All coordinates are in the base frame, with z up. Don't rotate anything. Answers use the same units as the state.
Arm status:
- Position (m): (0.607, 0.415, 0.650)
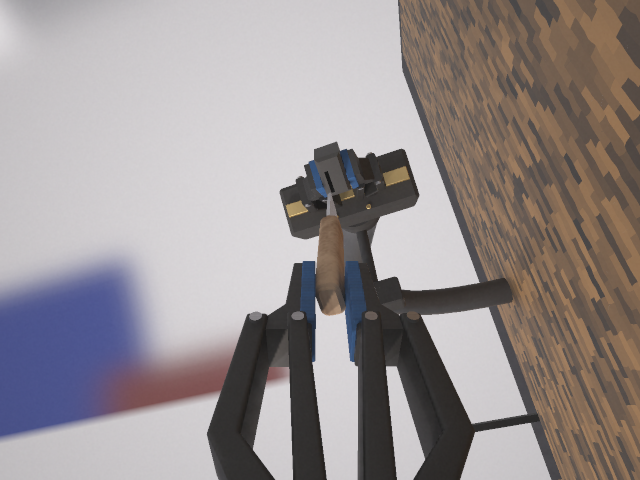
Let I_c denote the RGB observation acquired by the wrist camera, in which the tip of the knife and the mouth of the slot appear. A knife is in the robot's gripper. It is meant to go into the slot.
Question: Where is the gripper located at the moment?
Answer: (0.607, 0.415, 0.650)
